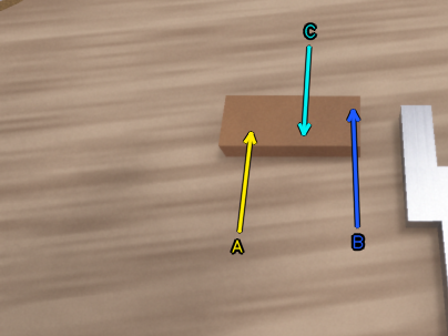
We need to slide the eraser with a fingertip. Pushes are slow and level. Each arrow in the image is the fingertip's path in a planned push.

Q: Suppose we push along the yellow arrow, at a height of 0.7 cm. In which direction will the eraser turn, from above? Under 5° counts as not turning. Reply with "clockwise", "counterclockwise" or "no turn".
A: clockwise
